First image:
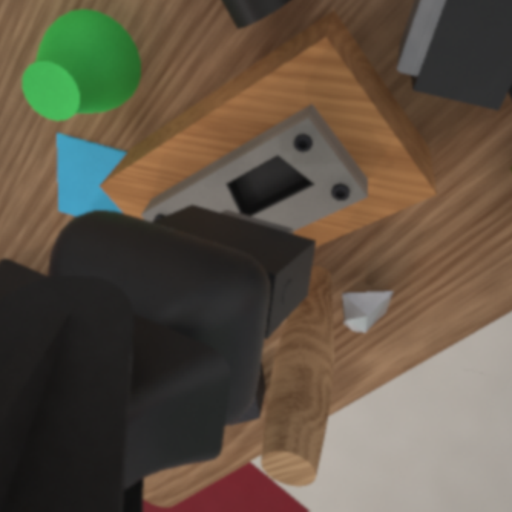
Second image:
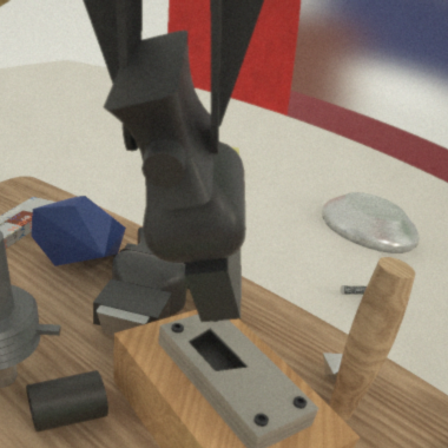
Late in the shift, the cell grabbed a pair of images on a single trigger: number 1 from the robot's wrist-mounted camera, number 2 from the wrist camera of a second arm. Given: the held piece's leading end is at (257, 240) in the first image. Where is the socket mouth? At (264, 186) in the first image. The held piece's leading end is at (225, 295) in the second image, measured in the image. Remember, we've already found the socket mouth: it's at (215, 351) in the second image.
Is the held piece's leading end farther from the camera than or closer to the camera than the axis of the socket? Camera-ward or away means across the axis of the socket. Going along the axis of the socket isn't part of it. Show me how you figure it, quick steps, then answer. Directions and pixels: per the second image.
The second image: leading end at (225, 295), socket at (215, 351)
The first image: leading end at (257, 240), socket at (264, 186)
Let g be the gap along the axis, d the offset away from the second image's camera, and s the offset to the right in the second image
s ≈ 0.1 mm
In the second image it looks 21.6 mm out along the axis: 0.77 g + 0.63 d = 21.6
In the first image it looks 2.9 mm across the axis (right is positive): 0.98 d + 0.2 s = 2.9
Solving: g = 25.6 mm, d = 2.9 mm
So: farther

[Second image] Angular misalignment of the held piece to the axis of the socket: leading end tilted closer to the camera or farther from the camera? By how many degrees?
farther, 17 degrees

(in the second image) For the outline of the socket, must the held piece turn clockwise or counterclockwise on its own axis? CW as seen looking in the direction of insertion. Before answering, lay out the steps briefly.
Across its leading end, its midline runs from (209, 296) to (241, 293)
Matched to the socket, that would run from (212, 303) to (237, 286)
So it's rolled about 38° clockwise
So: counterclockwise
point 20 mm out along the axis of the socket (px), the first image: (250, 225)
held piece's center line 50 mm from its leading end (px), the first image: (139, 319)
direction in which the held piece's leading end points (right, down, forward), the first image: [0.50, -0.13, 0.86]
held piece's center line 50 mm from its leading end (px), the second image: (193, 189)
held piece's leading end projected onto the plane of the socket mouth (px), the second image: (216, 346)
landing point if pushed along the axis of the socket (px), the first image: (273, 188)

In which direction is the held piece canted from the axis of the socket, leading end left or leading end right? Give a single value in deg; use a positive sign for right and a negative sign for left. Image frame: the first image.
19

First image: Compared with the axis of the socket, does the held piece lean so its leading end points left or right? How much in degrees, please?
right, 19 degrees
